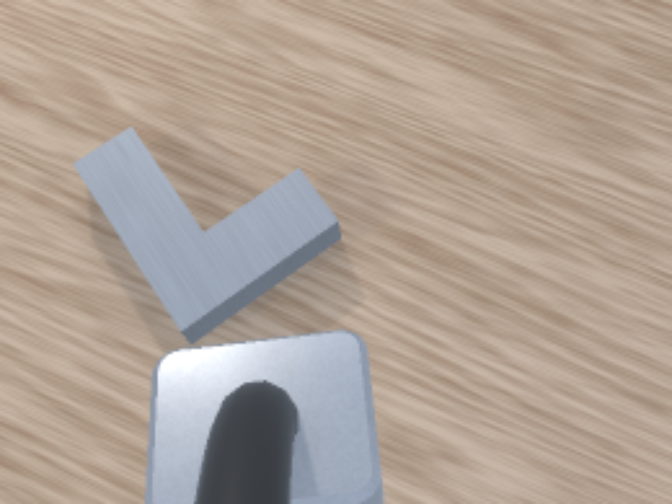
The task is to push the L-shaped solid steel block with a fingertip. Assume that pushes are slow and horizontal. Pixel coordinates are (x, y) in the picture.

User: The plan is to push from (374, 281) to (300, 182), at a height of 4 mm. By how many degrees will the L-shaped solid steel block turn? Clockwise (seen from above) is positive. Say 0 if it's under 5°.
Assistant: -33
